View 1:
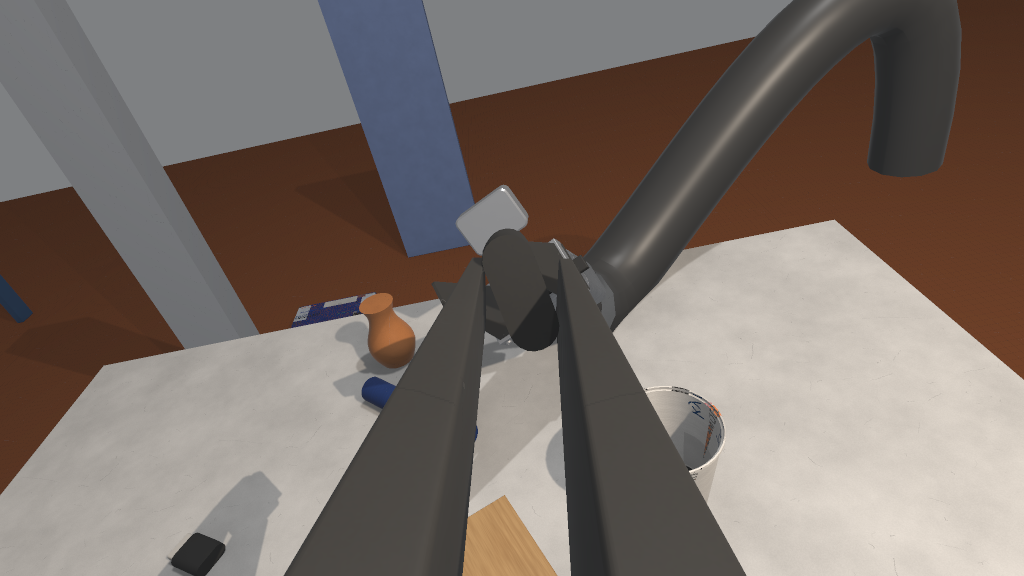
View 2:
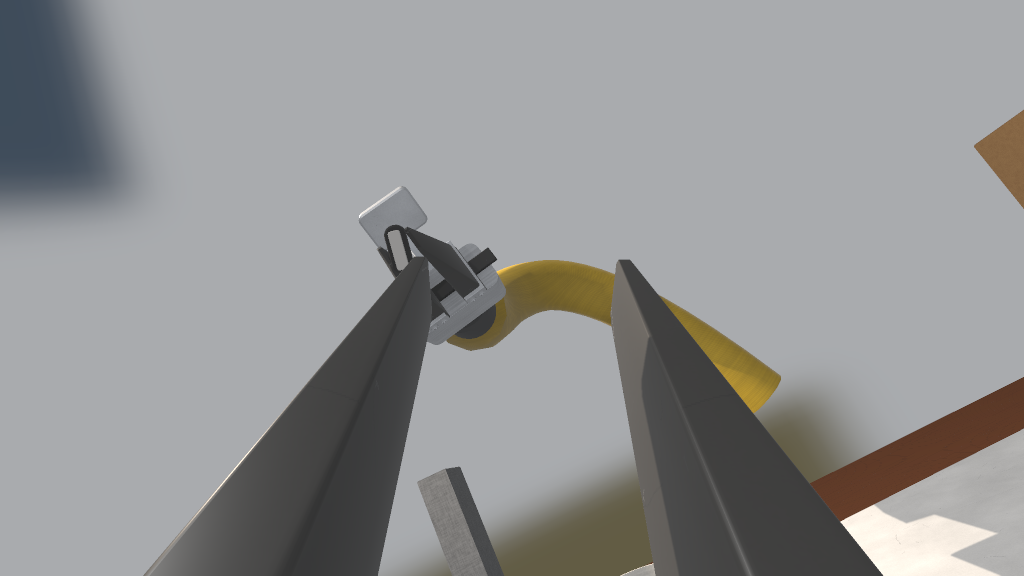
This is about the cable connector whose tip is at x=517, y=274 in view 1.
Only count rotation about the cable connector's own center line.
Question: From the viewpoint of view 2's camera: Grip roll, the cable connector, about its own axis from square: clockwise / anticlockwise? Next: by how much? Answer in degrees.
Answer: clockwise, 22 deg
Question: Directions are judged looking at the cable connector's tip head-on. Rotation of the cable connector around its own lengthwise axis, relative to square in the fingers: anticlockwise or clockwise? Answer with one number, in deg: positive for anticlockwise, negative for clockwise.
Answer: -22
